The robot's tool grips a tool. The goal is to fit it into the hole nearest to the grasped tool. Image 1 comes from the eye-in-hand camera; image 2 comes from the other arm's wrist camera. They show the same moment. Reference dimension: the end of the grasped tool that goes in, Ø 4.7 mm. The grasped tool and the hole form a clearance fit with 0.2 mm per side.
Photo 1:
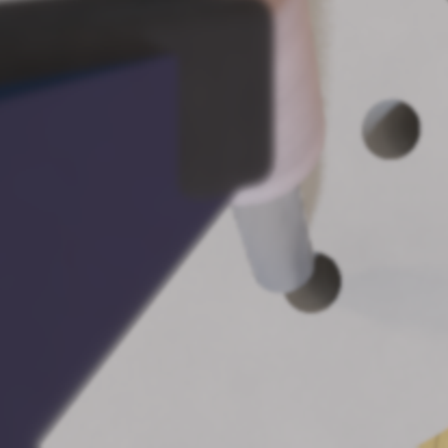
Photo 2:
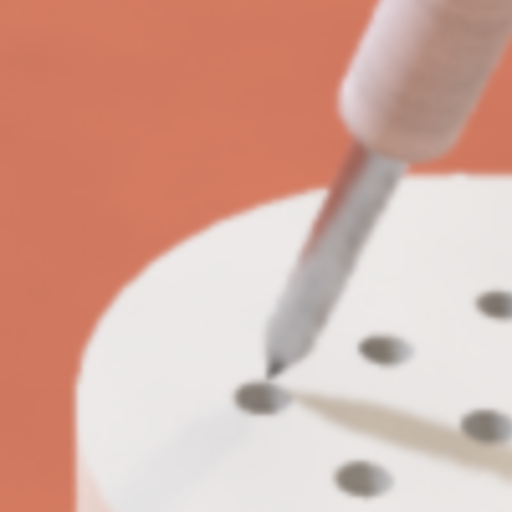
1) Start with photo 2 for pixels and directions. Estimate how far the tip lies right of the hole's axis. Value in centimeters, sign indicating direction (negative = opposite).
0.06
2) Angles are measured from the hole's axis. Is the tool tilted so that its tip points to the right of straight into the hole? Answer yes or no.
no
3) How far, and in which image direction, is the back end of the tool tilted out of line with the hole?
12° to the right
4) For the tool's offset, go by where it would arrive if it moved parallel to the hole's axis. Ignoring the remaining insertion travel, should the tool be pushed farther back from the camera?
No.
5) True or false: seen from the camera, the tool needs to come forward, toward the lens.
True
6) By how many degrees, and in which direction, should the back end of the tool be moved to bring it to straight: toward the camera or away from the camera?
26°, away from the camera
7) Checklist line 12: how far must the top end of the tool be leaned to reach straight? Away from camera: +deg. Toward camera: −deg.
26°
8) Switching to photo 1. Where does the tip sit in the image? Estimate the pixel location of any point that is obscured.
(288, 284)
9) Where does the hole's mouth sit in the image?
(312, 282)
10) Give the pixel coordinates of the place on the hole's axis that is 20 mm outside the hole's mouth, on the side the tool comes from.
(194, 323)
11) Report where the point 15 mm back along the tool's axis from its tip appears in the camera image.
(276, 237)
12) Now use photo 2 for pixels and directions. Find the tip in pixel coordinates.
(270, 375)
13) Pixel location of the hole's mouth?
(261, 398)
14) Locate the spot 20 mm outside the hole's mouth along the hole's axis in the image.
(274, 196)
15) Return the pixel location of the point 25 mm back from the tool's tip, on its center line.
(345, 223)
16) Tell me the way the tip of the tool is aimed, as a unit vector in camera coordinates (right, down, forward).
[-0.17, 0.44, 0.88]
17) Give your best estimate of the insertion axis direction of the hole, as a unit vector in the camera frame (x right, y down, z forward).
[-0.02, 0.81, 0.59]
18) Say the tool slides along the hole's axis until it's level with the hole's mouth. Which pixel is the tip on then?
(269, 391)
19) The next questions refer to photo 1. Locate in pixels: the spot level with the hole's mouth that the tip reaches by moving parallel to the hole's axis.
(297, 281)
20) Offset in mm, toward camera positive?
-1.2 mm
